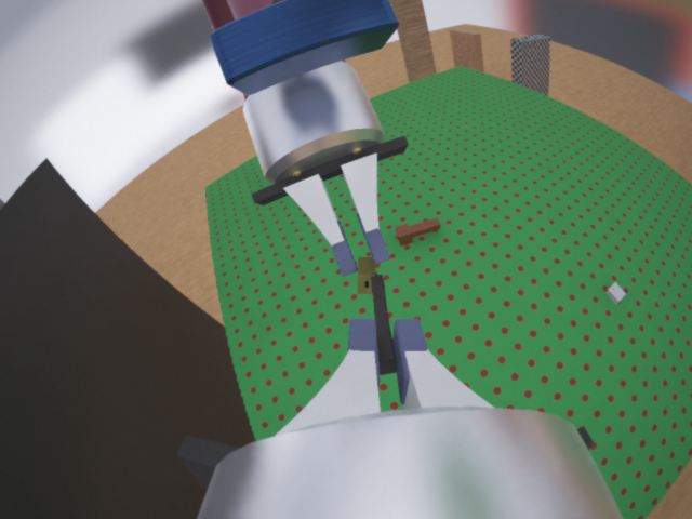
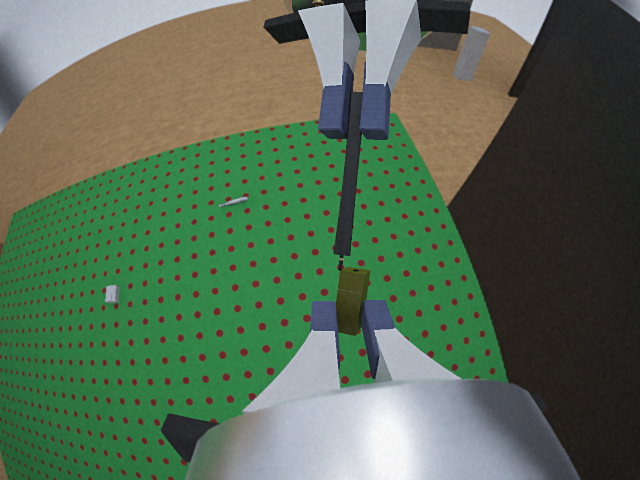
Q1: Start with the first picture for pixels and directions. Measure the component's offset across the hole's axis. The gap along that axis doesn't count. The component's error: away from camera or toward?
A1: Toward the camera.
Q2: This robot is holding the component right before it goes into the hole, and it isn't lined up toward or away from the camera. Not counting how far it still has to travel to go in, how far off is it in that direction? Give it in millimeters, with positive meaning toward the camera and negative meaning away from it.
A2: +4 mm
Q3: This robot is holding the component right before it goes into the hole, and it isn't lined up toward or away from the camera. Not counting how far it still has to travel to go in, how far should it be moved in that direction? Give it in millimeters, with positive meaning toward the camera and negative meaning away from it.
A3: -4 mm
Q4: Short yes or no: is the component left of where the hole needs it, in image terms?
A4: No
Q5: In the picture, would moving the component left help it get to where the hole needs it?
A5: Yes
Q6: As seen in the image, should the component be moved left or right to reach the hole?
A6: Left
